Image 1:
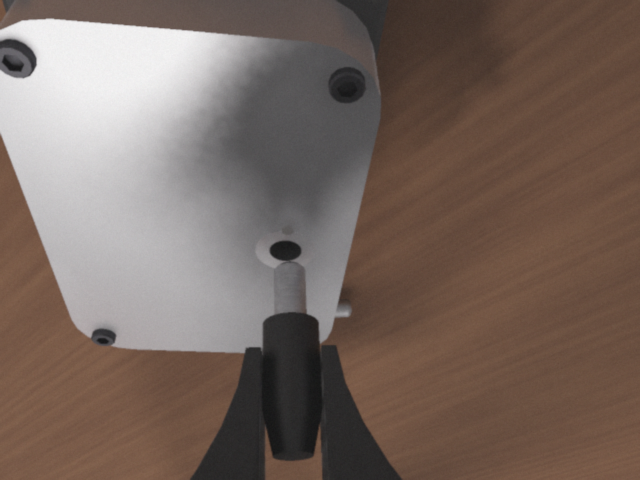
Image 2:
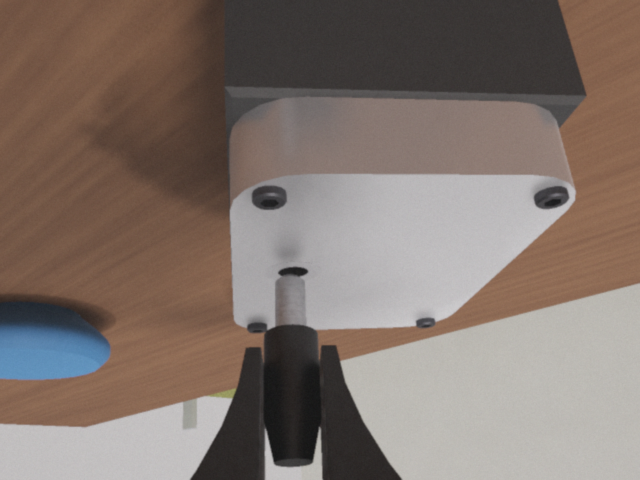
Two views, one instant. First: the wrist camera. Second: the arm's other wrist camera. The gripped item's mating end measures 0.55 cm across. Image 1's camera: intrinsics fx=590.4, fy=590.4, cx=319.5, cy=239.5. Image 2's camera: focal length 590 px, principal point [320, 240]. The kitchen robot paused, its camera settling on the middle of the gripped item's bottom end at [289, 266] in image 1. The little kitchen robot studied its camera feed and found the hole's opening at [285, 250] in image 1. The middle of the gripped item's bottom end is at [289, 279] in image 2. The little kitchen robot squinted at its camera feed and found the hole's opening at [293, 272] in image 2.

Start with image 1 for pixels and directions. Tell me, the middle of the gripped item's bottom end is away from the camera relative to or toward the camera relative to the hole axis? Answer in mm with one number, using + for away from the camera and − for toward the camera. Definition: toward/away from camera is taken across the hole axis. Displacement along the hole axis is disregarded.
1.8
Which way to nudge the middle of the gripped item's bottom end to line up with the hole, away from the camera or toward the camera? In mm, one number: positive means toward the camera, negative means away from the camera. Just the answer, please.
1.8
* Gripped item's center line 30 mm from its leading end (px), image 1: [293, 441]
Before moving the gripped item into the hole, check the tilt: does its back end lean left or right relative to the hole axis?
Right
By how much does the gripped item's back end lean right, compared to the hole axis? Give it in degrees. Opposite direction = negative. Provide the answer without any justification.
2
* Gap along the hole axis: 2.1 mm
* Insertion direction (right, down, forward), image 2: [-0.06, -0.91, 0.40]
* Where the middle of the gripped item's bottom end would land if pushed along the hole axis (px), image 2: [289, 268]
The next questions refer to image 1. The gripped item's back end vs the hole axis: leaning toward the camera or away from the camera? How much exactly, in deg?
Away, 8°
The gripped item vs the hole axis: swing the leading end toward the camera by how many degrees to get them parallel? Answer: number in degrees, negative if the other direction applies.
-8
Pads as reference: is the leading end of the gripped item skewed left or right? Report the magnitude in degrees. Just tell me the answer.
0°
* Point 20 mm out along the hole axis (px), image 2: [298, 379]
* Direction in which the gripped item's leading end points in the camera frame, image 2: [-0.04, -0.85, 0.53]
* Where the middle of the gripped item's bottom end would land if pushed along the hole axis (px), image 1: [289, 257]
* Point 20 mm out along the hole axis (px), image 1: [283, 350]
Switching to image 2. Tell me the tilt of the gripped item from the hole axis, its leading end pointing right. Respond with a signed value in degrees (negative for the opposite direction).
1
